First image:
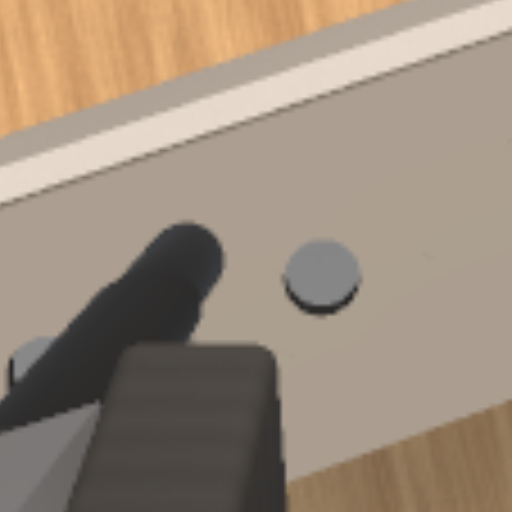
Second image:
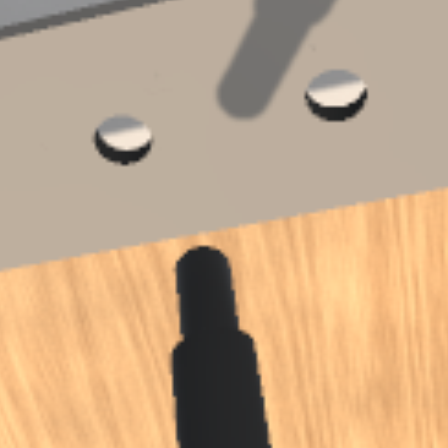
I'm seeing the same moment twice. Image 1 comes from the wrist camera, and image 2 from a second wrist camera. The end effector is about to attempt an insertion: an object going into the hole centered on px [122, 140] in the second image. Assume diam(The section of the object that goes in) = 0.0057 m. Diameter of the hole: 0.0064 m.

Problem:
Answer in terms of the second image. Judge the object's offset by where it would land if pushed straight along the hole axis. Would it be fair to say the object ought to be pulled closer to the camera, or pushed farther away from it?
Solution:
pulled
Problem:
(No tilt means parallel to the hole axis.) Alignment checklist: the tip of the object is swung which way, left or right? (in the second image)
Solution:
left
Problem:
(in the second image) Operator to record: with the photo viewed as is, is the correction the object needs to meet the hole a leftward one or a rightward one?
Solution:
Leftward
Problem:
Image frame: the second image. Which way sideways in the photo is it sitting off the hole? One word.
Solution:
right
